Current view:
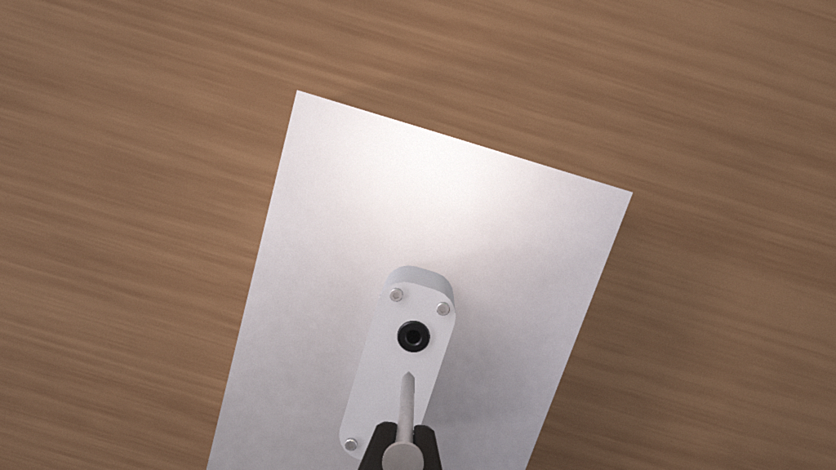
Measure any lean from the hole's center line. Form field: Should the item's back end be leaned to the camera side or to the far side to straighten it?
The back end should be leaned 5° to the far side.
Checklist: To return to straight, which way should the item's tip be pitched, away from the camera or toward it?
The tip should be pitched 5° toward the camera.
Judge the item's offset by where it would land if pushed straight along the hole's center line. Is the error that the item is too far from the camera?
Yes
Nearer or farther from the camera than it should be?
farther
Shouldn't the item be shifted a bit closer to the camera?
Yes
